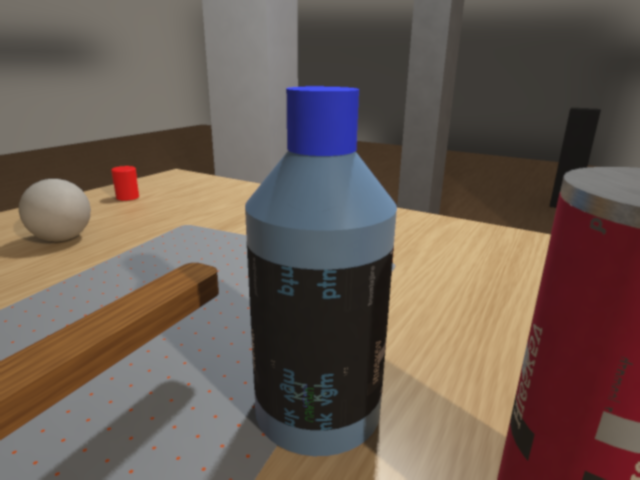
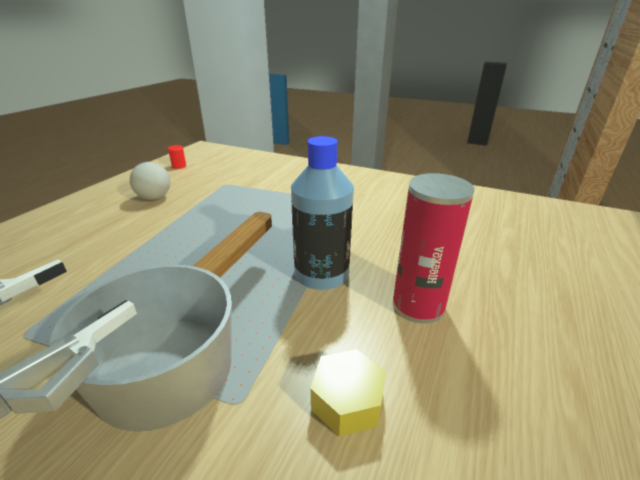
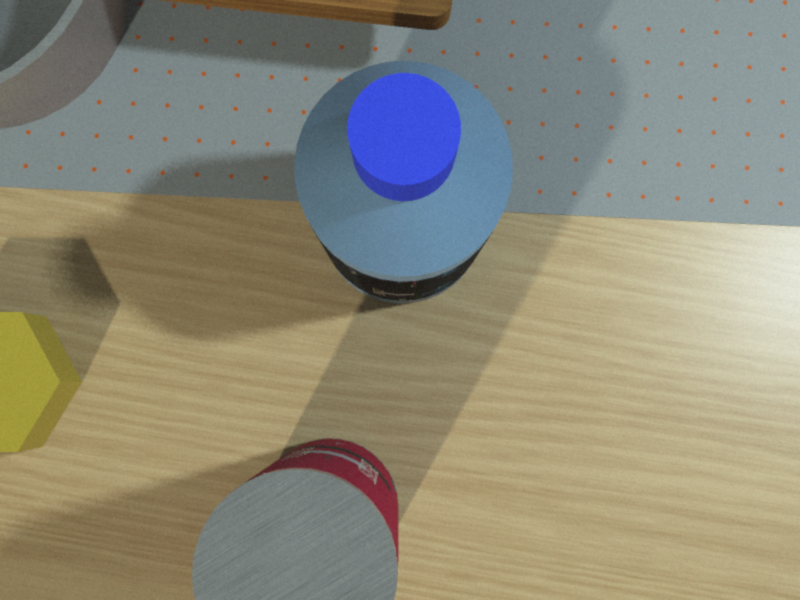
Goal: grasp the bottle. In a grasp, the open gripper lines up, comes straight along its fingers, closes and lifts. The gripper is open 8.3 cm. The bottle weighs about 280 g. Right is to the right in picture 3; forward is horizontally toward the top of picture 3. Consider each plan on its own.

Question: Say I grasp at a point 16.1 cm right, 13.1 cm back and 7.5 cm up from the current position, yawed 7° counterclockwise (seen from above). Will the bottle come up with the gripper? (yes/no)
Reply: no

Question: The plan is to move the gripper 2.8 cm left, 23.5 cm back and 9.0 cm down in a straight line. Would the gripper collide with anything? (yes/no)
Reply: yes
